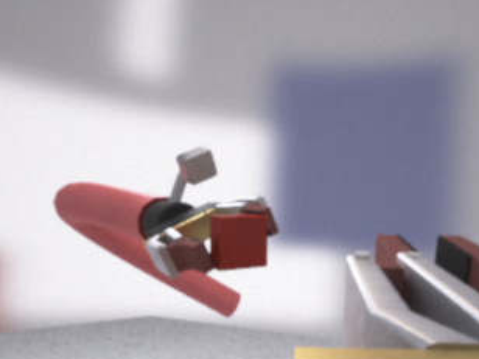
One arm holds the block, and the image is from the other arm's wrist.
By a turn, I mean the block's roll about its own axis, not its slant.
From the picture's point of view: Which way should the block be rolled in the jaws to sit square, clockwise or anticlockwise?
Anticlockwise

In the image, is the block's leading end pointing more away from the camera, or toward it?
Toward
